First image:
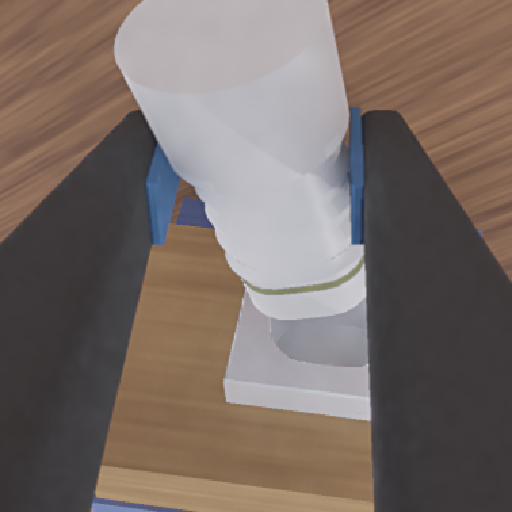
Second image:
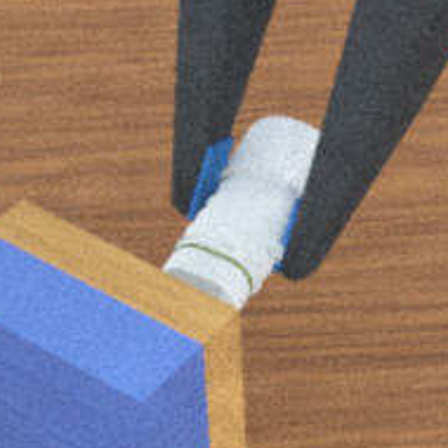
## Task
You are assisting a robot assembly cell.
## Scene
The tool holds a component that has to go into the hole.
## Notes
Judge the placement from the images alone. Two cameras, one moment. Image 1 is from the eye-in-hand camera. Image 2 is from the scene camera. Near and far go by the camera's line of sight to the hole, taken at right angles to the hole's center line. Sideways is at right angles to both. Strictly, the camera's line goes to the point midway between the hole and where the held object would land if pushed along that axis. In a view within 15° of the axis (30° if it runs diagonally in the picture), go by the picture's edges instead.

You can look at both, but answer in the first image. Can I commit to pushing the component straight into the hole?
Not yet. Tilt the component's rear end 12 deg right, pivoting on its tip. Twist it 8 deg clockwise, as seen from its rear end. Shift the component 3.6 mm right. Then push it straight in.

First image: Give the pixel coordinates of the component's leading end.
(312, 283)

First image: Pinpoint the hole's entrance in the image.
(332, 325)

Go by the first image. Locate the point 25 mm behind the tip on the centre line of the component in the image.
(280, 193)

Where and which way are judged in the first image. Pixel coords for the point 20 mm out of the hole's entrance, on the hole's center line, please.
(332, 264)

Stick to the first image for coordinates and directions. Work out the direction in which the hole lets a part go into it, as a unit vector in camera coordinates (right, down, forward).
[0.00, 0.67, 0.74]

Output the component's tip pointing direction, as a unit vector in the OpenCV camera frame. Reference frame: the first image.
[0.20, 0.68, 0.71]

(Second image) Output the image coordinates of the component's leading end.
(196, 295)

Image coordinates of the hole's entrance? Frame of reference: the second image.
(174, 331)

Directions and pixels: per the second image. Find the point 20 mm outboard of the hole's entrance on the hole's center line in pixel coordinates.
(222, 288)

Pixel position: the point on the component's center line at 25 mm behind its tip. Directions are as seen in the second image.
(238, 236)

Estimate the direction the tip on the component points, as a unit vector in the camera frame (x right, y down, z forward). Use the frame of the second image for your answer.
[-0.42, 0.57, -0.71]

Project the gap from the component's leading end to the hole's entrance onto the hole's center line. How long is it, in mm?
13.7 mm

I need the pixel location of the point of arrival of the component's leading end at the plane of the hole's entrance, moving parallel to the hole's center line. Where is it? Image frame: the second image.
(163, 325)

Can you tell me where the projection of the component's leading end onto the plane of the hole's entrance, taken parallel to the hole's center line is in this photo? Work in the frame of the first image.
(313, 324)
